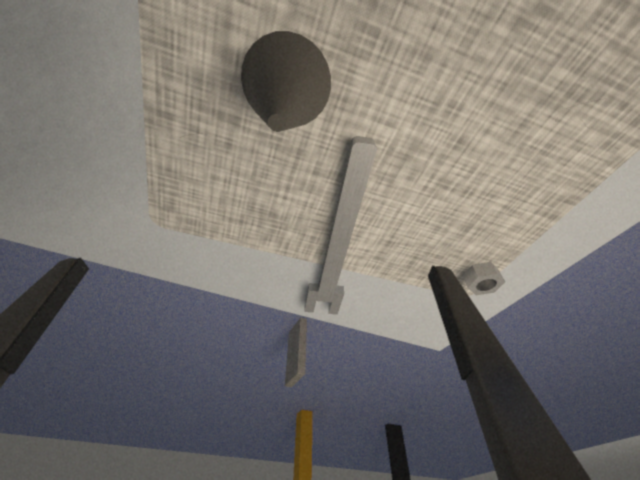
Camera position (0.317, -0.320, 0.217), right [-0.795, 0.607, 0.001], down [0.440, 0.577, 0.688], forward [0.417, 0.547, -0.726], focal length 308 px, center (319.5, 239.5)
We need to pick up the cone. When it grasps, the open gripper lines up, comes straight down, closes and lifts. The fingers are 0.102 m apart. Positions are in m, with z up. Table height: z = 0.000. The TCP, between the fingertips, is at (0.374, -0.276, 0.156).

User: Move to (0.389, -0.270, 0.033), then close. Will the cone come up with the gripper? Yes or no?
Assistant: No

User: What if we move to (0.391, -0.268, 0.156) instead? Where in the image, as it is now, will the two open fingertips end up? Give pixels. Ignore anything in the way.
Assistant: (85, 296) and (391, 302)

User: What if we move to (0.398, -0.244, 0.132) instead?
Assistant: (162, 283) and (393, 287)

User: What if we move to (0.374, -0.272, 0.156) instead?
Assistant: (99, 270) and (435, 277)

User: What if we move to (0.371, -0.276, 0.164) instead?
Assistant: (74, 280) and (443, 288)

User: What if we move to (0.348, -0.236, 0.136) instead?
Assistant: (253, 252) and (520, 258)

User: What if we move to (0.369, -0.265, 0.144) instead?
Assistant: (145, 246) and (446, 253)

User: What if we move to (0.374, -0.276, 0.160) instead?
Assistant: (78, 273) and (433, 280)
